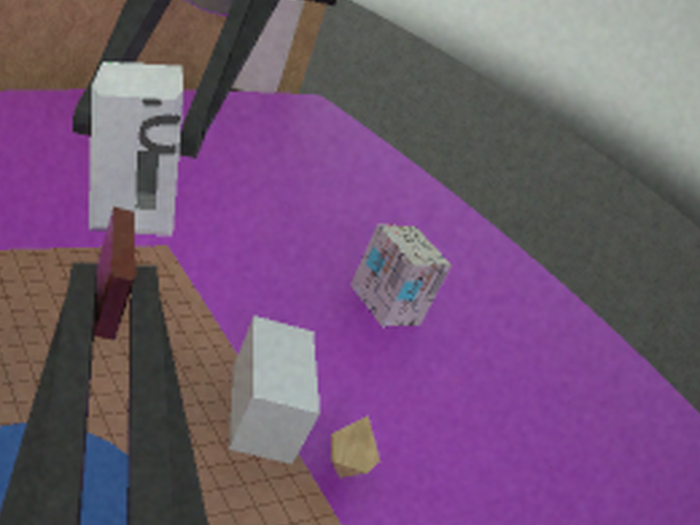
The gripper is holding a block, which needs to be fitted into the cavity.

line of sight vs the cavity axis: 21°
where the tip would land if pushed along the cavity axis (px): [123, 189]
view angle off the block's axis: 30°
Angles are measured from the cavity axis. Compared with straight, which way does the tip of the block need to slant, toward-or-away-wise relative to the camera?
Away from the camera
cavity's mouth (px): [146, 180]
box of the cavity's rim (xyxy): [134, 150, 159, 210]
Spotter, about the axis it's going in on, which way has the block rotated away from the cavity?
Clockwise
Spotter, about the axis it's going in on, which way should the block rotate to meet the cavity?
Counterclockwise
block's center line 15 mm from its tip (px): [113, 274]
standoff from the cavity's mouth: 28.9 mm
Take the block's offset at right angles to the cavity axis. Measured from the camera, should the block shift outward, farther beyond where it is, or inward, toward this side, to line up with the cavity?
Inward
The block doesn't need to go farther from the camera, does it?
No, it doesn't.
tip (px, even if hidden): [115, 237]
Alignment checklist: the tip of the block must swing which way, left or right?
right
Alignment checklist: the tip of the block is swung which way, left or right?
left
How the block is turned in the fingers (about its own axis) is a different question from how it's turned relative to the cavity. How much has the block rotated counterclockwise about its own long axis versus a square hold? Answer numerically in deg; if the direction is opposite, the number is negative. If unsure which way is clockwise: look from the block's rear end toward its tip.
-12
